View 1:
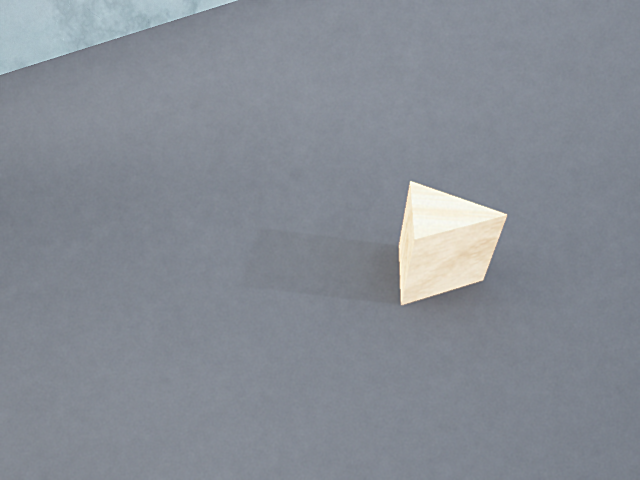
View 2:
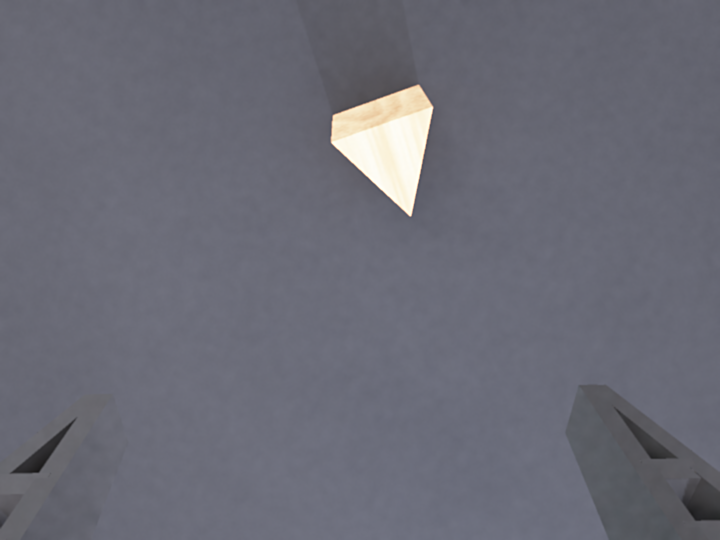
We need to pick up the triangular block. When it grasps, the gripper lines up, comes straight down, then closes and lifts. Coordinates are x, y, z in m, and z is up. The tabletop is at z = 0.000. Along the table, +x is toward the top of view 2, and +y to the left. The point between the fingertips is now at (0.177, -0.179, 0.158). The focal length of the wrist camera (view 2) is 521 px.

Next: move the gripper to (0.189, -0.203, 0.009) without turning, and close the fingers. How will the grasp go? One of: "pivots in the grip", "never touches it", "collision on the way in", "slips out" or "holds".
holds

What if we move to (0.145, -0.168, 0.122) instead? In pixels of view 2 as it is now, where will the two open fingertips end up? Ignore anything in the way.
(156, 404) and (455, 399)

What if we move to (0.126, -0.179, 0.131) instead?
(201, 480) and (495, 473)
